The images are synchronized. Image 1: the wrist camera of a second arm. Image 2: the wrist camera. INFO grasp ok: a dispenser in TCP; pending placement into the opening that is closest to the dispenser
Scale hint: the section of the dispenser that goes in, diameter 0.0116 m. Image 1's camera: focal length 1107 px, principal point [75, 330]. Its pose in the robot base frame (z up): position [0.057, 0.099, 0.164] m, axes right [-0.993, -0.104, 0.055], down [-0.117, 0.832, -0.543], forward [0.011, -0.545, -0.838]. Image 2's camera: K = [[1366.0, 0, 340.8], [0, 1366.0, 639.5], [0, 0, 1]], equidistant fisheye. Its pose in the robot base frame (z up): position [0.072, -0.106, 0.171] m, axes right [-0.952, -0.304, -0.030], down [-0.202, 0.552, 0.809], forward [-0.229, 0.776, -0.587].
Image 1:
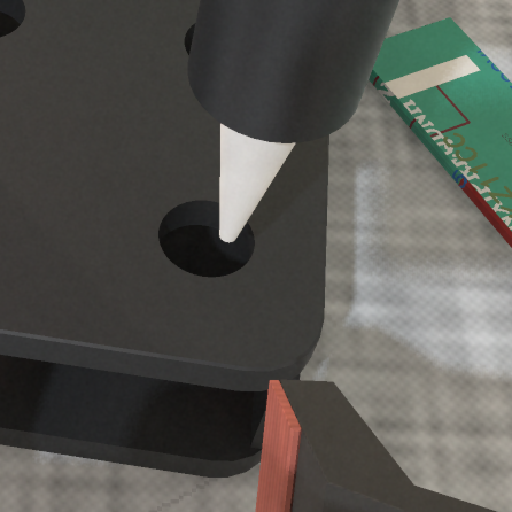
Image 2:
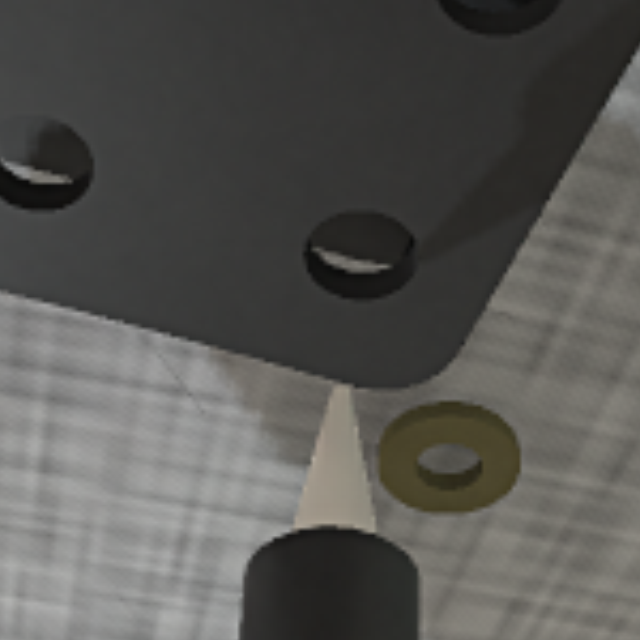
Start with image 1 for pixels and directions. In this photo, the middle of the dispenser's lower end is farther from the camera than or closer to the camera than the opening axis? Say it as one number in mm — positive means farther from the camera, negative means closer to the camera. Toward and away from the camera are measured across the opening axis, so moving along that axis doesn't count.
-10.1
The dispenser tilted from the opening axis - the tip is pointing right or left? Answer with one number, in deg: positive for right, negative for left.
0
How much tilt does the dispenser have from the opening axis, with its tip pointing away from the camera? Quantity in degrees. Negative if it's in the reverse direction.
1
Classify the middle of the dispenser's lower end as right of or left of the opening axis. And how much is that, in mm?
right, 2.8 mm
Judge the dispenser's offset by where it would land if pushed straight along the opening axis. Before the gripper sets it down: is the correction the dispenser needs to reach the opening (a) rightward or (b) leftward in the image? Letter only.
b
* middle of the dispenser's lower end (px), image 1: [228, 235]
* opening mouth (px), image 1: [206, 237]
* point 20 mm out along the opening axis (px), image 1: [229, 146]
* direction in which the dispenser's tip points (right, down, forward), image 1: [-0.06, 0.52, 0.85]
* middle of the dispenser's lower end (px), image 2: [341, 392]
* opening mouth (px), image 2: [361, 256]
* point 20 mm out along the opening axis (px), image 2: [358, 363]
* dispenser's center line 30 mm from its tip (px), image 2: [332, 586]
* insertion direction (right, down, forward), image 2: [0.03, -0.81, 0.59]
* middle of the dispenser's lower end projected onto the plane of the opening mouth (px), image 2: [344, 318]
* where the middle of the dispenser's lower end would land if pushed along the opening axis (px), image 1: [211, 295]
